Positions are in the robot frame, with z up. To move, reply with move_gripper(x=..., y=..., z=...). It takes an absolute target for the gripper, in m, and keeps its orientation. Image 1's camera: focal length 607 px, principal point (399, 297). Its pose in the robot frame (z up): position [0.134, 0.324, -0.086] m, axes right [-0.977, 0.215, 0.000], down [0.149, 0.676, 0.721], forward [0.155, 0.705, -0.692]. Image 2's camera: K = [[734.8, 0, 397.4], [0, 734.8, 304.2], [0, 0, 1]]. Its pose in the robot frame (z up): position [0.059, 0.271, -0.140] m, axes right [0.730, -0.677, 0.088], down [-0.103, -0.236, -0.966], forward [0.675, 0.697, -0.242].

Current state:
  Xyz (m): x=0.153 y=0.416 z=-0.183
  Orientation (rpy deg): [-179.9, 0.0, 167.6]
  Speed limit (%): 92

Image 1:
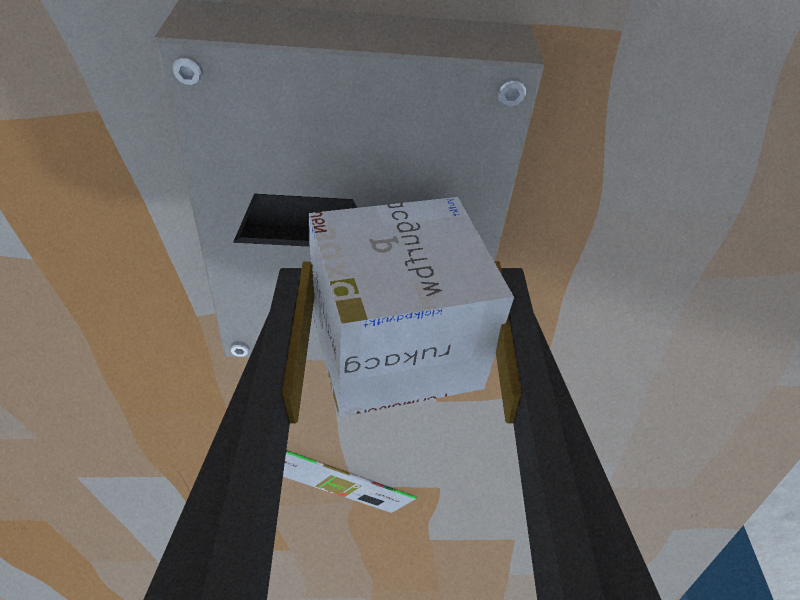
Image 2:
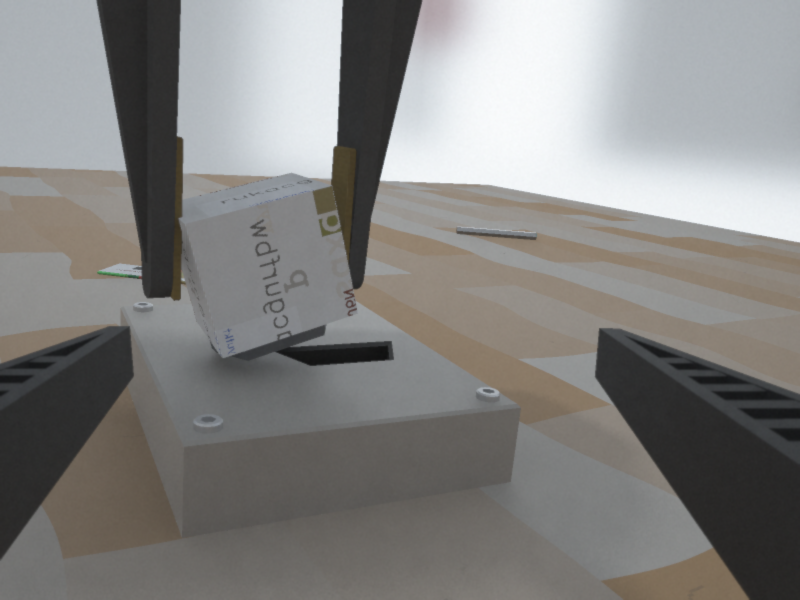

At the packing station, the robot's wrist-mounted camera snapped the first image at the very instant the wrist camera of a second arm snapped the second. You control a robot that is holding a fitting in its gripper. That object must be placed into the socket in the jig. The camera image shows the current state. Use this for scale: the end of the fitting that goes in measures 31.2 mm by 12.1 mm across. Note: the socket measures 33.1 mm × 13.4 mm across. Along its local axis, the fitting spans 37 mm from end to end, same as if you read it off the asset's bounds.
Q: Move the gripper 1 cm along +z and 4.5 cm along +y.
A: move_gripper(x=0.153, y=0.461, z=-0.173)
